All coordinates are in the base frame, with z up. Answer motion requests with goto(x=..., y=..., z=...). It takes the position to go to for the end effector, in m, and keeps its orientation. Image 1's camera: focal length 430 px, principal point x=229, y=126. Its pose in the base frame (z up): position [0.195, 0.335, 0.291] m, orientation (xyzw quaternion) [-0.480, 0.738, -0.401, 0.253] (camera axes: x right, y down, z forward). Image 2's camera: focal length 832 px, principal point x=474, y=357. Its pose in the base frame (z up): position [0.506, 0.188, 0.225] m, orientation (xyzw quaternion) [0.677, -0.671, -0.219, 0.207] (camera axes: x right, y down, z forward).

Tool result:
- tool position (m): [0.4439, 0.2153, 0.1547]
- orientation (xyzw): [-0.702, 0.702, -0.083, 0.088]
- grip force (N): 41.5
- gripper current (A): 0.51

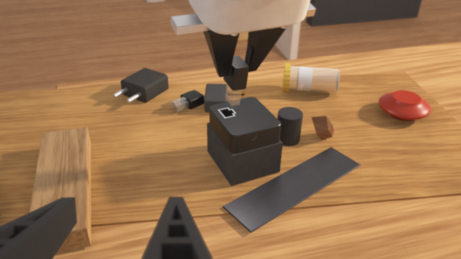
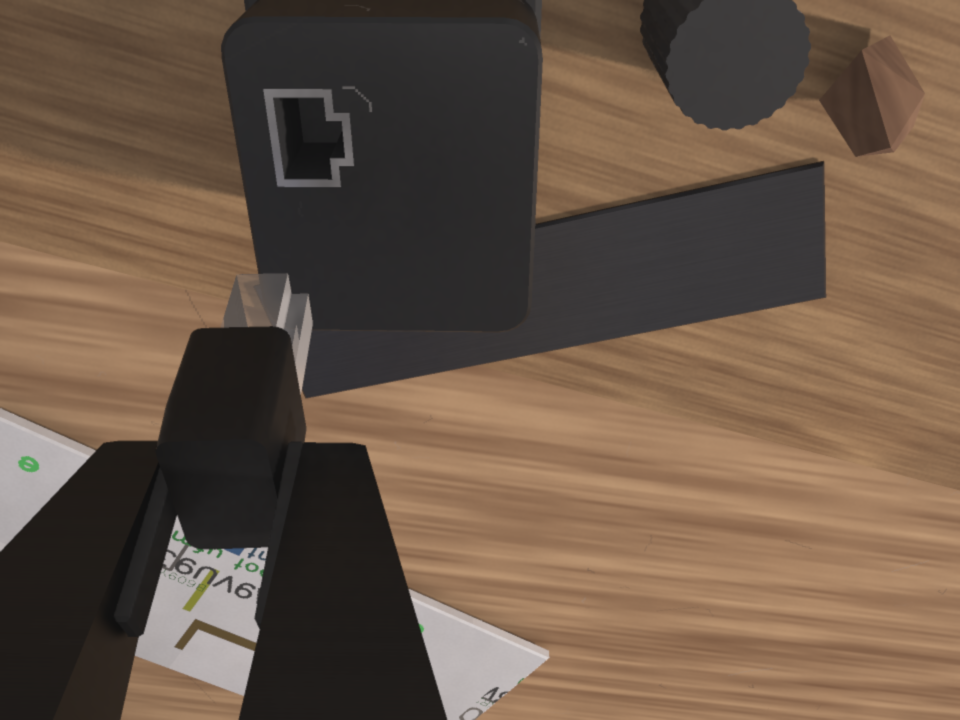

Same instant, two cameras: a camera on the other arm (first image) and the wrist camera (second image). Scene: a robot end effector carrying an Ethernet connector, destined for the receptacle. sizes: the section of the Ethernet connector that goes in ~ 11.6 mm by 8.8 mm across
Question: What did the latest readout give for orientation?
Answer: [-0.702, 0.702, -0.083, 0.088]
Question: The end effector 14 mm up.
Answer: goto(x=0.4439, y=0.2153, z=0.1687)
